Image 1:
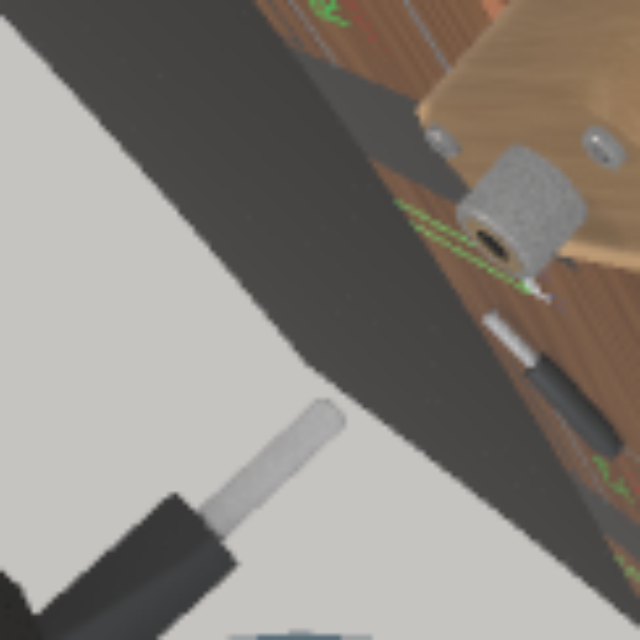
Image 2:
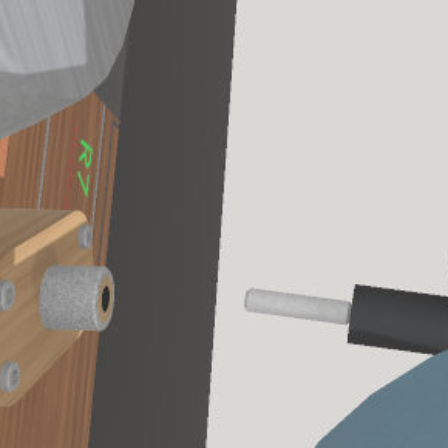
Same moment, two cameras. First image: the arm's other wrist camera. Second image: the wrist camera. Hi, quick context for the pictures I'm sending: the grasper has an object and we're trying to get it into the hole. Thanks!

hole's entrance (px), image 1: (493, 245)
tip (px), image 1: (335, 408)
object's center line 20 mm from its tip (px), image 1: (191, 542)
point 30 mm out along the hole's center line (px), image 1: (297, 461)
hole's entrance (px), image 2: (105, 298)
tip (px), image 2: (245, 299)
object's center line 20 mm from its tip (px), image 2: (363, 315)
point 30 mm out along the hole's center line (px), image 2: (284, 304)
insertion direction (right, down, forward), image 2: [-1.00, -0.03, 0.01]
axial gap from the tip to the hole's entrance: 23 mm
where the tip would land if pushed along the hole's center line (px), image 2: (109, 294)
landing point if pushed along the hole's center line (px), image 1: (483, 244)

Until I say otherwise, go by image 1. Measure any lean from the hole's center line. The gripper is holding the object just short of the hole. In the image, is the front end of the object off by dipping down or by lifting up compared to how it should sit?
down

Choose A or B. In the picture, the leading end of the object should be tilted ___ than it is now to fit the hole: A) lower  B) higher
B

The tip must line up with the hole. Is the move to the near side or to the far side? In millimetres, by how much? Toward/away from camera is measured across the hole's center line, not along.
near side, 2 mm

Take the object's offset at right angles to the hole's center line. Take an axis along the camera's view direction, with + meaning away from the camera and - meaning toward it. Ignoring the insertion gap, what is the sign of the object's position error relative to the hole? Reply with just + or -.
+

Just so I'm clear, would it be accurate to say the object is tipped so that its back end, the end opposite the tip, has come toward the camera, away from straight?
Yes

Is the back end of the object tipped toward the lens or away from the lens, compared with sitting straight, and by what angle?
Toward the lens, 4°
